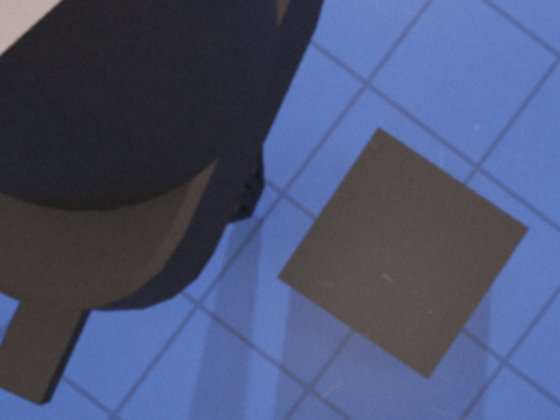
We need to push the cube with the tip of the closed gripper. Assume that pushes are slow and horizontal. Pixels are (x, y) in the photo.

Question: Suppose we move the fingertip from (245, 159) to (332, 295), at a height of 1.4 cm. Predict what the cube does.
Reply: It slides, and turns counterclockwise by about 25° (seen from above).
